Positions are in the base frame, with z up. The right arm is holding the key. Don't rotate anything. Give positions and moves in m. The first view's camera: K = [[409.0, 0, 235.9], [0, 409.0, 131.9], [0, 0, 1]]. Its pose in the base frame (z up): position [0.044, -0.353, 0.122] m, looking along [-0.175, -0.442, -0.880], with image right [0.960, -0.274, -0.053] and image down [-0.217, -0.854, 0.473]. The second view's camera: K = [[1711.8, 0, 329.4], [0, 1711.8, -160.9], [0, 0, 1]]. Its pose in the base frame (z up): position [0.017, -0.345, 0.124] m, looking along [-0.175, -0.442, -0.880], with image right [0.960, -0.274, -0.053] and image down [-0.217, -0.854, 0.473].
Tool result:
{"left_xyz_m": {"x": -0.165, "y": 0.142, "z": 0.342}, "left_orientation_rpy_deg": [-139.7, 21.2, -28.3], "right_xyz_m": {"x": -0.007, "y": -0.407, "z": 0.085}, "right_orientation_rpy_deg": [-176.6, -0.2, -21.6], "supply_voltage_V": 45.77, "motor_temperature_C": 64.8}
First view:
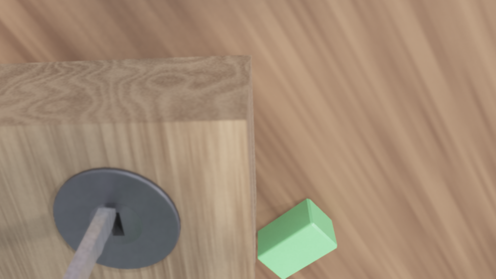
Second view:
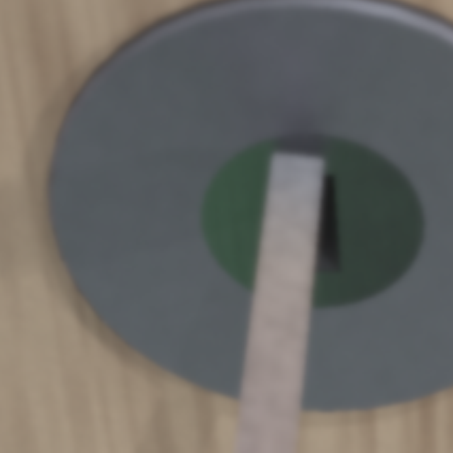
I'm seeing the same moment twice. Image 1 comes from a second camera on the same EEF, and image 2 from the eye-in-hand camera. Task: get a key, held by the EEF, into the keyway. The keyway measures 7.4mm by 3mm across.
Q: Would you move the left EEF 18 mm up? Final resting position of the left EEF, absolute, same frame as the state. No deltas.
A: {"x": -0.165, "y": 0.142, "z": 0.360}
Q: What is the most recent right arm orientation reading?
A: [-176.6, -0.2, -21.6]
